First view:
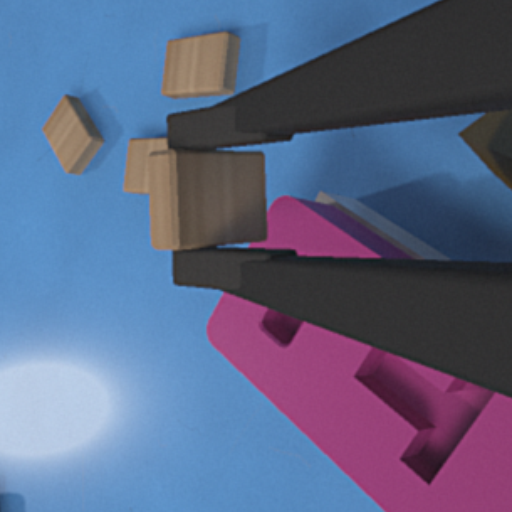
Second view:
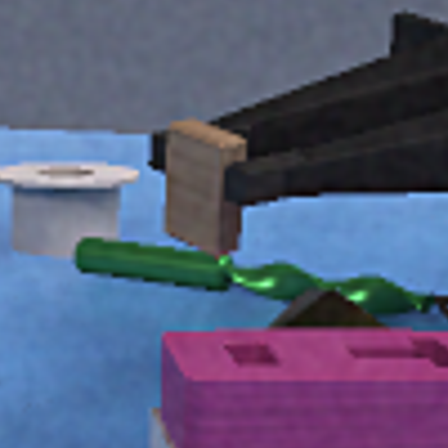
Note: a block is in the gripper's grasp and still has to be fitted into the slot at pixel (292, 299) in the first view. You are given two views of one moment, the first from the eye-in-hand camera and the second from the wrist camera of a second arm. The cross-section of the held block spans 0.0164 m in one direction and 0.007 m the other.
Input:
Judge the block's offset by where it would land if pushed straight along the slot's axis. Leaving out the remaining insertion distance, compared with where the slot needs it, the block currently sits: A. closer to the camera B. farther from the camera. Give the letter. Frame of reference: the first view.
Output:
A
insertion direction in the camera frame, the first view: [0.73, 0.10, 0.68]
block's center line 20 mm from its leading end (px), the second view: [205, 145]
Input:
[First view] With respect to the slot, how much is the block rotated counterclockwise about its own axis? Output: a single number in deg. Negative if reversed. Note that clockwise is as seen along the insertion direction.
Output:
+30
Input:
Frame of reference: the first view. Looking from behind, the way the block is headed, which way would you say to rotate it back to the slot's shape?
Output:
Clockwise.
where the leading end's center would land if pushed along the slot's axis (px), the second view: [198, 330]
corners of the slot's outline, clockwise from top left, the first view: [298, 251], [329, 274], [285, 348], [257, 323]
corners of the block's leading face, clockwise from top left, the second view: [166, 234], [187, 229], [236, 252], [214, 257]
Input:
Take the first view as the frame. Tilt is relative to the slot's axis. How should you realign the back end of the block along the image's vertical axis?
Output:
Tilt it up
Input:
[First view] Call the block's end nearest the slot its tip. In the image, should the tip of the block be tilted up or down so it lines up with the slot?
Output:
down
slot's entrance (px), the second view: [251, 352]
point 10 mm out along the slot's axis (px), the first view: [262, 298]
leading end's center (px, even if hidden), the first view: [254, 196]
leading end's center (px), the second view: [201, 243]
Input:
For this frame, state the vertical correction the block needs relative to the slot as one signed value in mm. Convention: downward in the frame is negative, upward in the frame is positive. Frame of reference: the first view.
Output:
-18.8 mm
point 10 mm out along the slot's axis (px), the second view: [253, 300]
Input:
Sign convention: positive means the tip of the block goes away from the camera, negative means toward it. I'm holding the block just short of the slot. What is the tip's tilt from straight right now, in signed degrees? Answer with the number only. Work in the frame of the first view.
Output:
-5
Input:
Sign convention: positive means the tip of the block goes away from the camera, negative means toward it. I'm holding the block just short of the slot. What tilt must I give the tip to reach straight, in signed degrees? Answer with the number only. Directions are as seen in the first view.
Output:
5
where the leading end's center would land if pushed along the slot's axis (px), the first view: [307, 207]
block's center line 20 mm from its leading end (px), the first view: [174, 199]
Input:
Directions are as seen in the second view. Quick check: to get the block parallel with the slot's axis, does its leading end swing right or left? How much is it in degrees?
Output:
right, 1°
